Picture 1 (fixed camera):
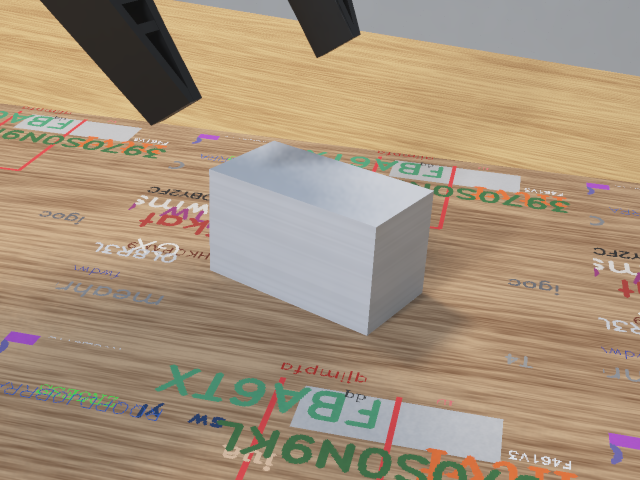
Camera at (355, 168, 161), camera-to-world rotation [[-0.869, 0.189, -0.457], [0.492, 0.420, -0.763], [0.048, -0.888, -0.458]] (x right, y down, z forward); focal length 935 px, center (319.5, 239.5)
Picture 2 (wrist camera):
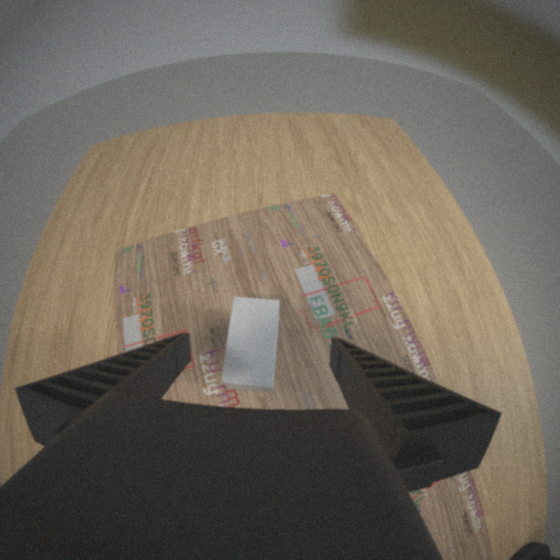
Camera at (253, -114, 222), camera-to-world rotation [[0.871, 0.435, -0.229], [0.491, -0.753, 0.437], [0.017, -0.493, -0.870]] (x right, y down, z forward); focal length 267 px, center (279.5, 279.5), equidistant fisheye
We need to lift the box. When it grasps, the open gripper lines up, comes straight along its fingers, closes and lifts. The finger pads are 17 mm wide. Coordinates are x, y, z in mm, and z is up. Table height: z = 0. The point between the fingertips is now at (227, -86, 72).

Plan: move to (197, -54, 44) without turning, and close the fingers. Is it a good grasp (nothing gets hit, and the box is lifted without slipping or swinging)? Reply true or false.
false

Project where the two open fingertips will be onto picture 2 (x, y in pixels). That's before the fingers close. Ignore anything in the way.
(195, 302) and (304, 305)
